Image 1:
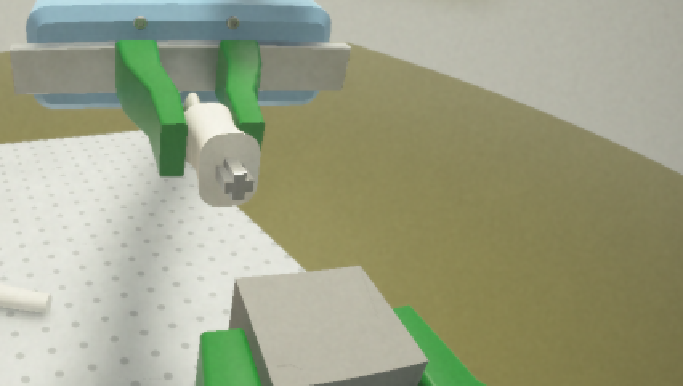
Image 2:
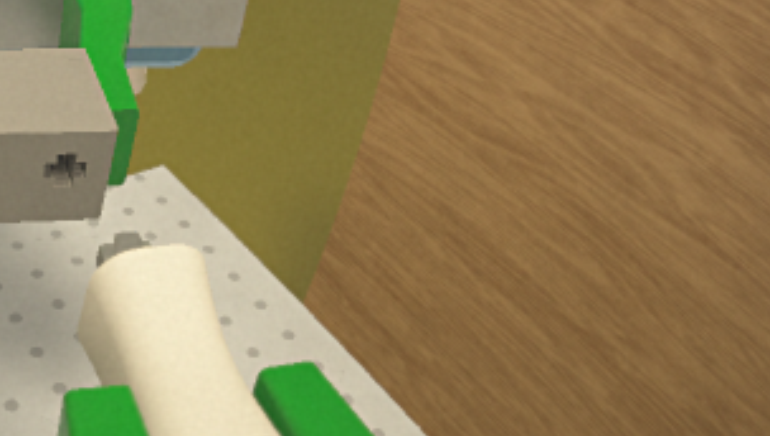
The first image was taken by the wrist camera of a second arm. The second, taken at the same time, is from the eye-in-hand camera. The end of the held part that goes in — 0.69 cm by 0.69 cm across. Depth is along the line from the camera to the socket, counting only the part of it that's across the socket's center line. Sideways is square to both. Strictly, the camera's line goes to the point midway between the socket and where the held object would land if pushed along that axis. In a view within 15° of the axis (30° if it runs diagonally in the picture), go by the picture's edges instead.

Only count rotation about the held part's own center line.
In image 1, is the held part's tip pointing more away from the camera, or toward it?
toward
